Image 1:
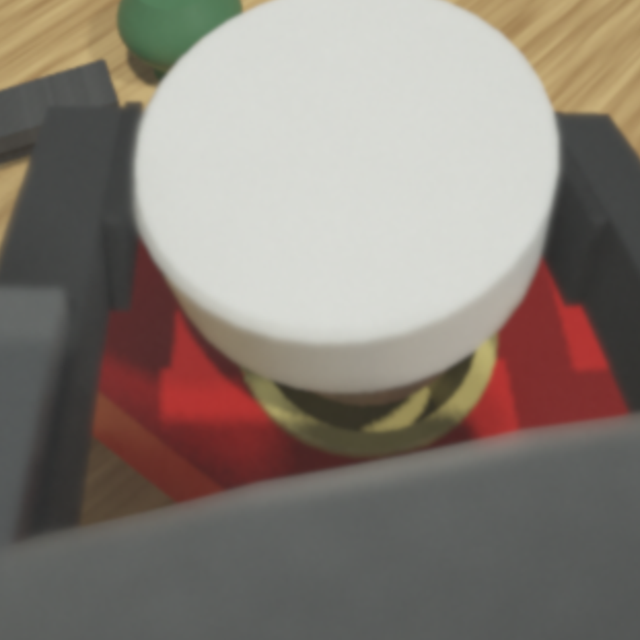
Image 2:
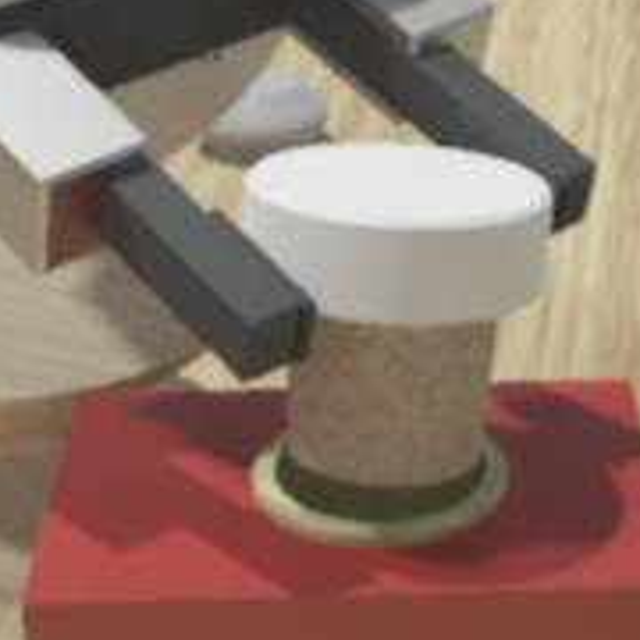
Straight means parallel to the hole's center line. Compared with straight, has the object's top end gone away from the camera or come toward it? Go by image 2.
Away

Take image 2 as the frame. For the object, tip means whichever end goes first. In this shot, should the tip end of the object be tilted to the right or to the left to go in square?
It should be tilted to the right.

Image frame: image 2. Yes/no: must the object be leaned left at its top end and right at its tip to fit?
yes

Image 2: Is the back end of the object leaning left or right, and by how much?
Right, 5°

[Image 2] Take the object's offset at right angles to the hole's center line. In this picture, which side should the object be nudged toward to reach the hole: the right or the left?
It should be nudged toward the left.

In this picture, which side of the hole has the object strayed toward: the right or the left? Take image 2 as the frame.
It has strayed toward the right.

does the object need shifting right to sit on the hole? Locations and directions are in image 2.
no

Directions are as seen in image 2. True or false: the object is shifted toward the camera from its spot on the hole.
True
